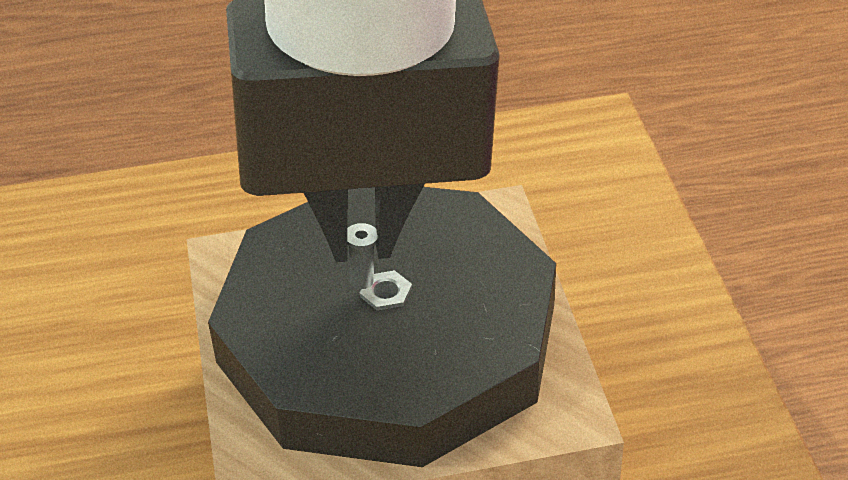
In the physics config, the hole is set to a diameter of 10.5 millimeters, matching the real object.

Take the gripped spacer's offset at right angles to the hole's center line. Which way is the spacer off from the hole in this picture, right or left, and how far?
Left, 9.7 mm

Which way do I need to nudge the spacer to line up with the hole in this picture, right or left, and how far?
Right, 9.7 mm

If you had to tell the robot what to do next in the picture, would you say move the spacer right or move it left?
I'd say move it right.

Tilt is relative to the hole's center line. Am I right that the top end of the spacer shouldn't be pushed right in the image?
Yes

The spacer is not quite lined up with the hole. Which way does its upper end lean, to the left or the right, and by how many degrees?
To the right, 3°

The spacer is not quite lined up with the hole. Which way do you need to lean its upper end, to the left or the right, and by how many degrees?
To the left, 3°
